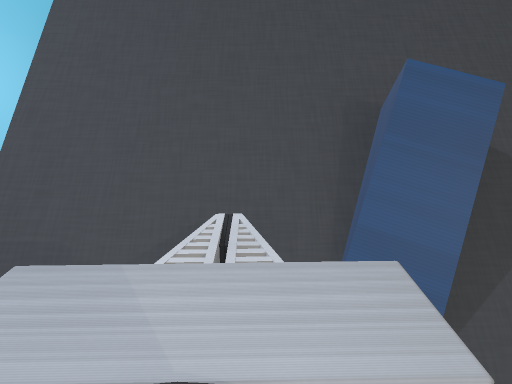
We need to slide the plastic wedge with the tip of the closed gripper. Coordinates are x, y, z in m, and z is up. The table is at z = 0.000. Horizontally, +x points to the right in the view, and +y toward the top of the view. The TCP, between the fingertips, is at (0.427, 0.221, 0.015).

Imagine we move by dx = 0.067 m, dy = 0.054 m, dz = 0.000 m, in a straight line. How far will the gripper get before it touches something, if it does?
About 0.070 m

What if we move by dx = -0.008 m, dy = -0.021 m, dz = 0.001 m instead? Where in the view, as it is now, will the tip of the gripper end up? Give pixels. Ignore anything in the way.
(207, 279)

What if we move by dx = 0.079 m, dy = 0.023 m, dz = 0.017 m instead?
(413, 168)

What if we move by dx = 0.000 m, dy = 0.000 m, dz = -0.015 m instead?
(231, 241)
